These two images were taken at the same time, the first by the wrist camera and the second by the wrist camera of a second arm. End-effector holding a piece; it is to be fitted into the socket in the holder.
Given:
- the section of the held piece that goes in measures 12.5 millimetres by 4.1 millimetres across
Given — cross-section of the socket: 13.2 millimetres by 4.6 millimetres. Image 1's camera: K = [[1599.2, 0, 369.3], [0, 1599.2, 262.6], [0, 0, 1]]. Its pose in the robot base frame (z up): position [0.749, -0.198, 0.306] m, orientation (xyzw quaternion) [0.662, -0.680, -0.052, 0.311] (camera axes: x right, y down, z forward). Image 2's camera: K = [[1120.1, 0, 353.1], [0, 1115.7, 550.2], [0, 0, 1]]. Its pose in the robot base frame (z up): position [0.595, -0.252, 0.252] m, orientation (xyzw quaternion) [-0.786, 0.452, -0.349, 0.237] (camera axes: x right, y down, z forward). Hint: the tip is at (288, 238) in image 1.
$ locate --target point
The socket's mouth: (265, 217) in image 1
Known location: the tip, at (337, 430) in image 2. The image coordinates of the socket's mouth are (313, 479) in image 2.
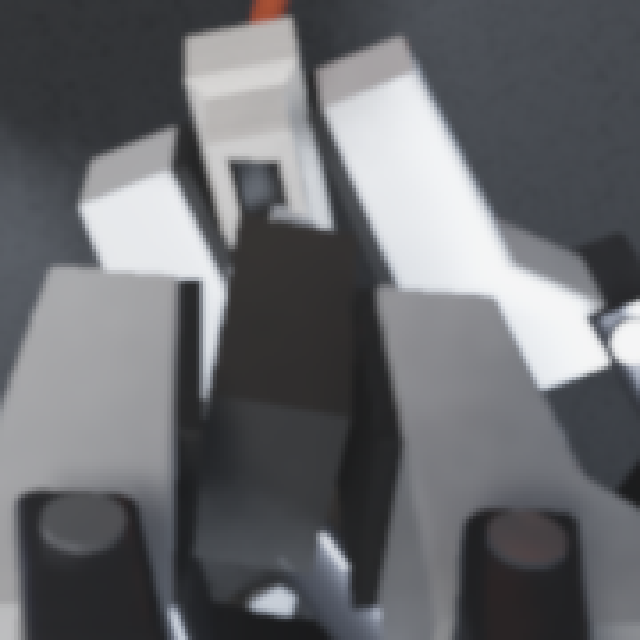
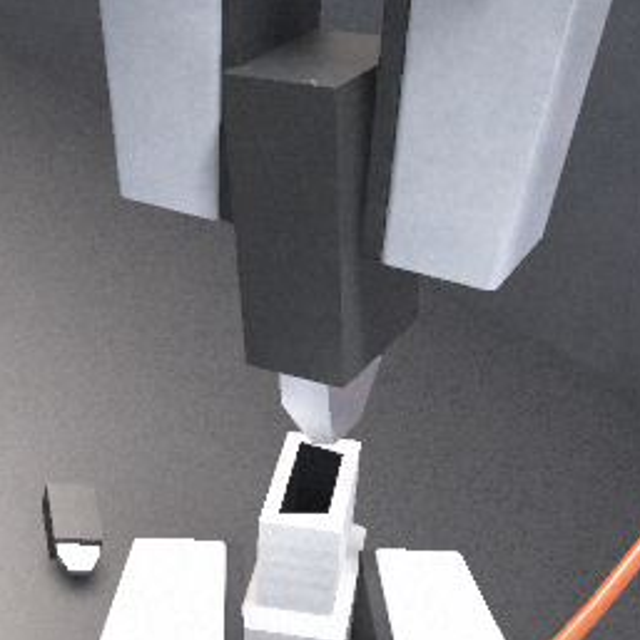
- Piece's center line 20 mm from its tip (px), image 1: (274, 373)
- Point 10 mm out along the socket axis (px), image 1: (270, 272)
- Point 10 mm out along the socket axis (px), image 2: (320, 389)
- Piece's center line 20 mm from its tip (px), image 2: (331, 226)
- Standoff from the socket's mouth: 5.6 mm
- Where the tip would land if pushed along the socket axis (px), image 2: (333, 478)
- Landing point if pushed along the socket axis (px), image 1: (285, 208)

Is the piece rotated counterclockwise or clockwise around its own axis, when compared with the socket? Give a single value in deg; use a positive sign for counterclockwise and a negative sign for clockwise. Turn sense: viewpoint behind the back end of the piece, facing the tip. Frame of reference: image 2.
-21

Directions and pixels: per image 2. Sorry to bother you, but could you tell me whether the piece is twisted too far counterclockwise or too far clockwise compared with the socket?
Clockwise

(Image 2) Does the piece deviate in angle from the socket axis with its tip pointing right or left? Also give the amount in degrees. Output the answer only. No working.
6° right

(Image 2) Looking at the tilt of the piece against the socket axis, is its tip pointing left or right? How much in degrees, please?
6° right

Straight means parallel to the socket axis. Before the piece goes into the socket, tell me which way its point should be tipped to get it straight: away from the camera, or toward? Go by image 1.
Away

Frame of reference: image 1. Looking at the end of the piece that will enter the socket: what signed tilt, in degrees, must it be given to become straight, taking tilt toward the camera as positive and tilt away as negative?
-2°
